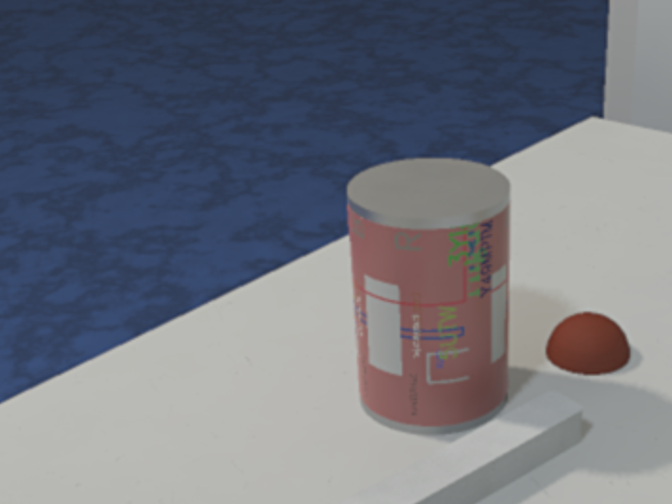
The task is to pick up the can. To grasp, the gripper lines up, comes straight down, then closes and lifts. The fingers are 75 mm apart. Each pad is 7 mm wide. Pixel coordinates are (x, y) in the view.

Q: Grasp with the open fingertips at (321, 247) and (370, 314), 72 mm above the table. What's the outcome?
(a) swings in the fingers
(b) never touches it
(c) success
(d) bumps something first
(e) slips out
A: e
